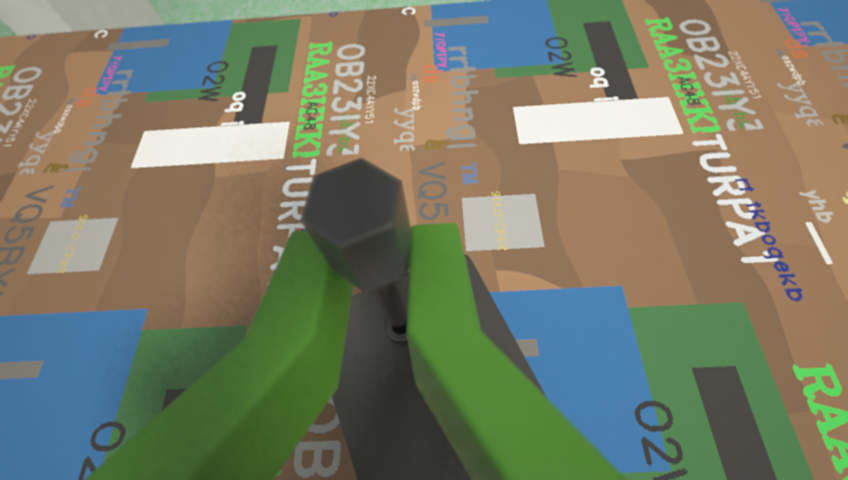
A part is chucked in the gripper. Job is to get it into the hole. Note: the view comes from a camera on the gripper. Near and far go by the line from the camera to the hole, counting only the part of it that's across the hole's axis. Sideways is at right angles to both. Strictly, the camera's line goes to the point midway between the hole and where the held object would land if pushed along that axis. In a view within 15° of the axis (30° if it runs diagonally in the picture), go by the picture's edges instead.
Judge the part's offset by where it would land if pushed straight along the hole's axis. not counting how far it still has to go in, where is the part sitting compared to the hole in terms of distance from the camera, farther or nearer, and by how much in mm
nearer, 1.8 mm
